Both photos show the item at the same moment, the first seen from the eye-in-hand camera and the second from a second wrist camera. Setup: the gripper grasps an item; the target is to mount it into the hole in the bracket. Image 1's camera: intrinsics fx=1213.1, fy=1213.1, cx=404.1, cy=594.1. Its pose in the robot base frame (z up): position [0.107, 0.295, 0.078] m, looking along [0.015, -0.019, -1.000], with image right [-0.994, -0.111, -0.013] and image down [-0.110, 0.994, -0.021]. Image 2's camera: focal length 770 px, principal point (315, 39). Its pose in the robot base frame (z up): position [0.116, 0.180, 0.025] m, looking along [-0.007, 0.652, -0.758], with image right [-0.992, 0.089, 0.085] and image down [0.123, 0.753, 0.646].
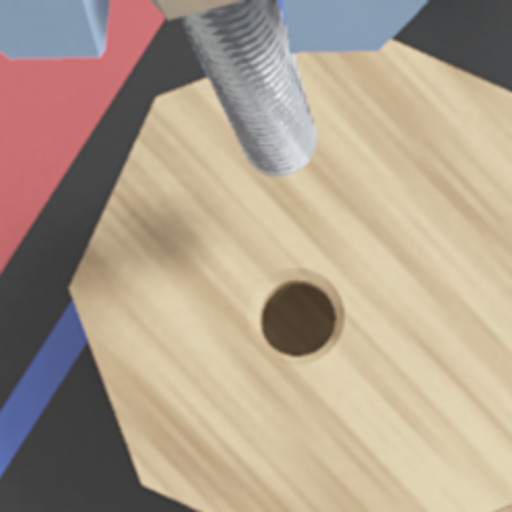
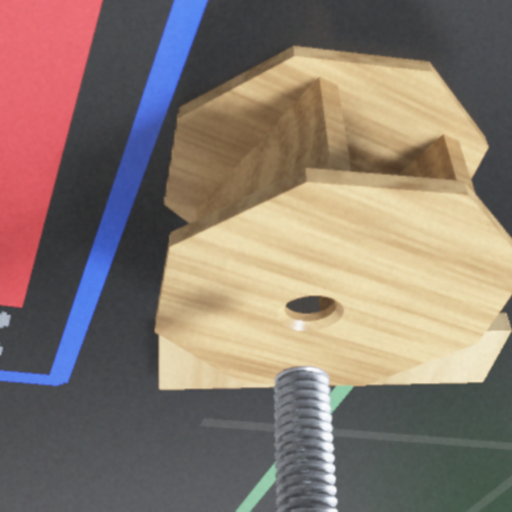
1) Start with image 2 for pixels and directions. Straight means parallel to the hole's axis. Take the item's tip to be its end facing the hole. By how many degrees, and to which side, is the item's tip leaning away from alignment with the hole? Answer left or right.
2 degrees, right

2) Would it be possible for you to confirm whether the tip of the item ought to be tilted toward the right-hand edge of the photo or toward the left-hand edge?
It ought to be tilted toward the left-hand edge.

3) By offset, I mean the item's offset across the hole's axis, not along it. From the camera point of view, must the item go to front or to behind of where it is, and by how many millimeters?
To behind, 10.1 mm

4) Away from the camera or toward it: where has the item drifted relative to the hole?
Toward it

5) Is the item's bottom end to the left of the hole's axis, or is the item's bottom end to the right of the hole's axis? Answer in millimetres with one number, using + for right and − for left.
-1.7

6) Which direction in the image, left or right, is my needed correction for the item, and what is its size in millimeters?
Right, 1.7 mm

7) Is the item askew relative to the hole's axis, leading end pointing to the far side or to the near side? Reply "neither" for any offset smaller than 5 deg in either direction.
neither

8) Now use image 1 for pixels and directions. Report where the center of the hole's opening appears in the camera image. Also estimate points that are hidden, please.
(296, 316)

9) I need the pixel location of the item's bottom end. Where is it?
(279, 140)

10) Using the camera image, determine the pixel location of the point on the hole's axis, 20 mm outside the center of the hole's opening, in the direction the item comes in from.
(267, 245)

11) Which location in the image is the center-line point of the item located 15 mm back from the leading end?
(243, 46)

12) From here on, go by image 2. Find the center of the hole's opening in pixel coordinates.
(311, 313)

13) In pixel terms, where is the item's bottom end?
(301, 377)

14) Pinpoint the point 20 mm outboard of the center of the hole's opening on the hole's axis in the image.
(326, 482)

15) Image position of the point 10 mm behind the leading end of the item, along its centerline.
(305, 479)

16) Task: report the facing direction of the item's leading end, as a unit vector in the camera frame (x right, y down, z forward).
[-0.05, -0.65, 0.76]

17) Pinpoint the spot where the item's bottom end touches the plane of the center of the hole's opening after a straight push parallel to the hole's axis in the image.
(293, 270)

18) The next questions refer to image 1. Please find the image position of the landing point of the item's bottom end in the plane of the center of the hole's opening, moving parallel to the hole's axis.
(296, 199)

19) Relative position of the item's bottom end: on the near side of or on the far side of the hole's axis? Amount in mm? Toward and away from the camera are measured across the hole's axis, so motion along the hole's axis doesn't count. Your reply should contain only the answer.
far side, 9.7 mm

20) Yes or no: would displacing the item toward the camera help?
Yes
